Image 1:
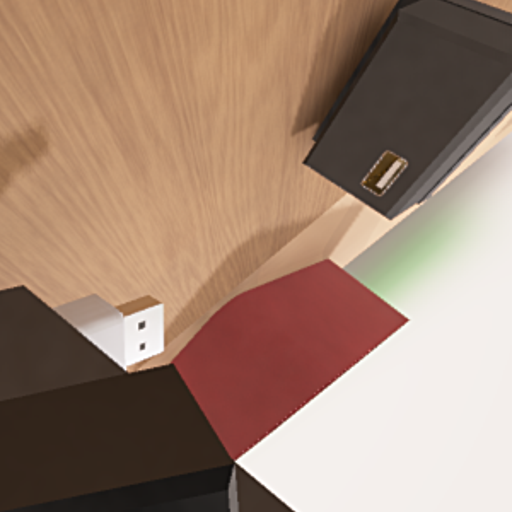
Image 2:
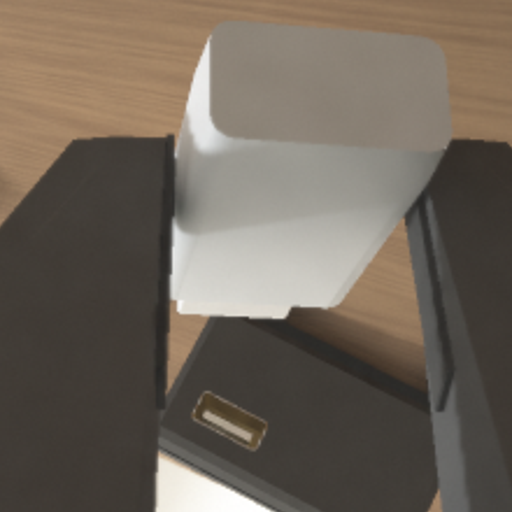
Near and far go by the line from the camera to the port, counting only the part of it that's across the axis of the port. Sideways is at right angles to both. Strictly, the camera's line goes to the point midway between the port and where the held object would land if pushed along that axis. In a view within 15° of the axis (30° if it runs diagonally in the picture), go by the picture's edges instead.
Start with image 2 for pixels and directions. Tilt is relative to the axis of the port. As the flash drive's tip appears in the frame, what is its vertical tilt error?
Tip tilted down
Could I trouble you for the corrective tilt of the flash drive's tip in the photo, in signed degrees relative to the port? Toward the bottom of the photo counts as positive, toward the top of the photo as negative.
-4°
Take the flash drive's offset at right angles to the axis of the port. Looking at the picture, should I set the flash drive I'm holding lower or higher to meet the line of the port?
higher
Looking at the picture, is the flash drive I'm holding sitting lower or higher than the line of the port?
lower
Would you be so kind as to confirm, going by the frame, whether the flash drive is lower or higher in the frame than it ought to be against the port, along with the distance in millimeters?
Lower, 1.6 mm
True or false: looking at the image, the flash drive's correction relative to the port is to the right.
True
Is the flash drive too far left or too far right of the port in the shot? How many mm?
Left, 0.9 mm
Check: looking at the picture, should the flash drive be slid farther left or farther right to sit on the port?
Farther right
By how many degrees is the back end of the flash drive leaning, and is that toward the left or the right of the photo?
8°, toward the right.
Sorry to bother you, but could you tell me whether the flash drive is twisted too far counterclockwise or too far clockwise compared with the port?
Counterclockwise
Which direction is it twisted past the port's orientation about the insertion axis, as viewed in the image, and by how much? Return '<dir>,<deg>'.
counterclockwise,28
